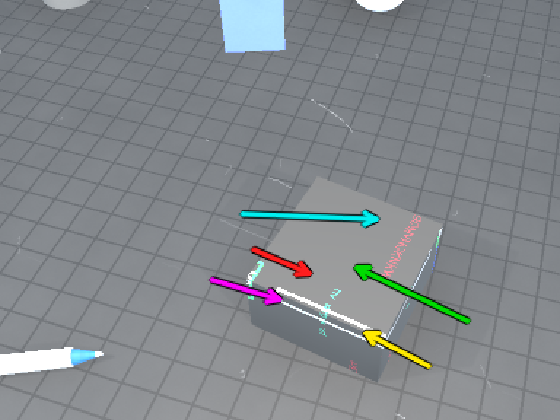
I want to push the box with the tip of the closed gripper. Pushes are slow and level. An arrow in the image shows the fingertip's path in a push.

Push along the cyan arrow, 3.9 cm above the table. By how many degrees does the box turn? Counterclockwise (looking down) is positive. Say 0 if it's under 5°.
-44
